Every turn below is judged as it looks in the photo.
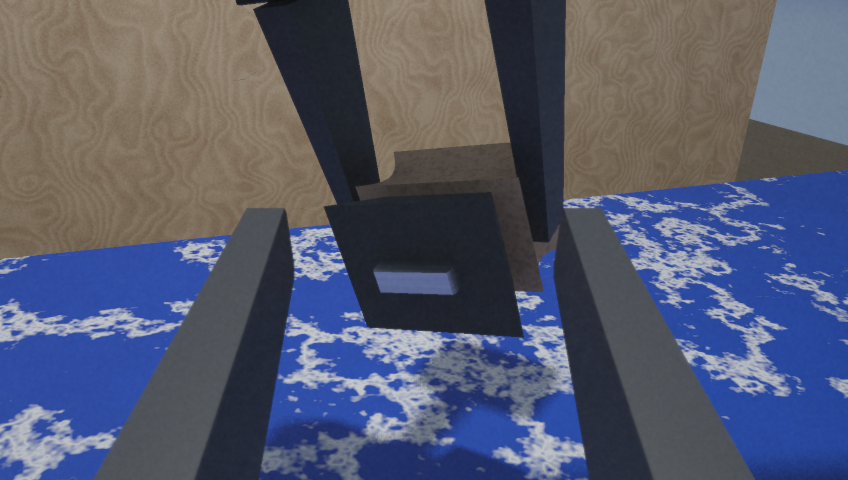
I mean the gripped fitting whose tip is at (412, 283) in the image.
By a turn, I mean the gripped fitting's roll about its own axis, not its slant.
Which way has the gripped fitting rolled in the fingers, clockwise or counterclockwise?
Counterclockwise
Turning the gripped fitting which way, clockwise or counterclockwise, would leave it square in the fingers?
Clockwise
